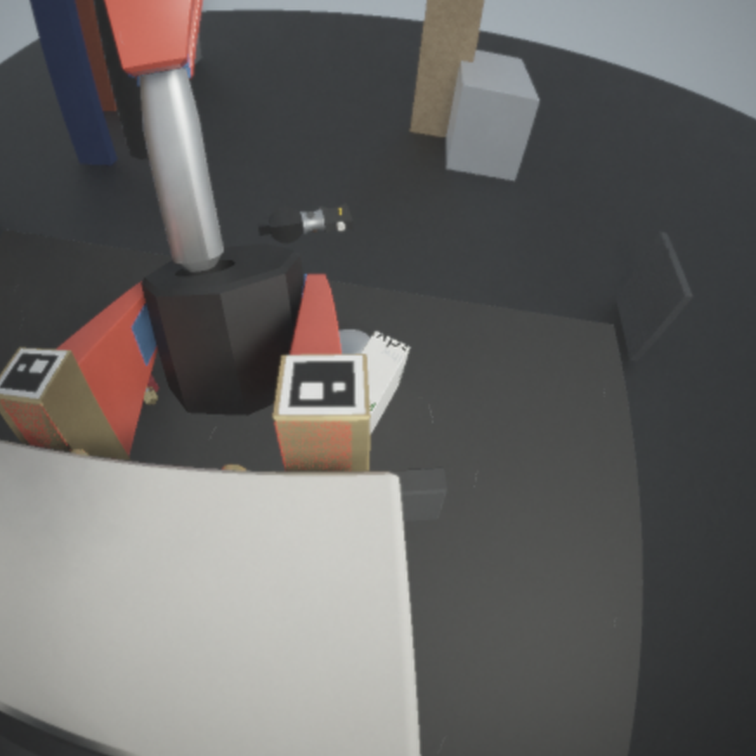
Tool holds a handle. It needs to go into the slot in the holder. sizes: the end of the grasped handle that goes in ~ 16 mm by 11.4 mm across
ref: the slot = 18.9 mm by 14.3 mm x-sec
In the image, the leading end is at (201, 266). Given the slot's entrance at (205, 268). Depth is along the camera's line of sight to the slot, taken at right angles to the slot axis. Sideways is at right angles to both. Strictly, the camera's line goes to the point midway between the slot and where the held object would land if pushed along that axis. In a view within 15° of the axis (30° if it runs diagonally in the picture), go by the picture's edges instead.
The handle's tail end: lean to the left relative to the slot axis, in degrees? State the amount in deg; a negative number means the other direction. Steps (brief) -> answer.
Leading end at (201, 266)
50 mm back along its center line: (167, 101)
If it were straight, that would be at (176, 101)
The difference has a component of 8.4 px to the left
At about 3.52 px/mm, that's 8.4 / 3.52 = 2.4 mm
Its tail end leans asin(2.4 / 50) = 3° that way, so its leading end points to the right
So: 3
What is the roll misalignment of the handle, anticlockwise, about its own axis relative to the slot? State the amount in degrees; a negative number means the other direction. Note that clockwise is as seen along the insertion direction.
-8
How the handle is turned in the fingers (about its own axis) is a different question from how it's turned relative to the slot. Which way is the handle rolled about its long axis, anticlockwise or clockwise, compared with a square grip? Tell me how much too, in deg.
Clockwise, 8°
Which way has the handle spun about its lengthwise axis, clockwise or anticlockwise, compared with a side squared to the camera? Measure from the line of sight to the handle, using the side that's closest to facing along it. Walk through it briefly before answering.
Across its leading end, its midline runs from (186, 268) to (216, 263)
Square to the camera, that would run from (186, 270) to (216, 262)
So it's rolled about 14° clockwise
So: Clockwise
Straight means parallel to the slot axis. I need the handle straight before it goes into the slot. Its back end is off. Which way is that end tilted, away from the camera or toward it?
Toward the camera.
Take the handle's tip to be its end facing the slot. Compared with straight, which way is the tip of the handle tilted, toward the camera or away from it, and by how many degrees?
Away from the camera, 9°
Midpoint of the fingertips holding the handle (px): (161, 77)
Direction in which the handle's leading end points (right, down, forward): [0.09, 0.88, 0.46]
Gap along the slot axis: 0.7 mm
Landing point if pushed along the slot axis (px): (201, 268)
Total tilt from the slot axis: 9°
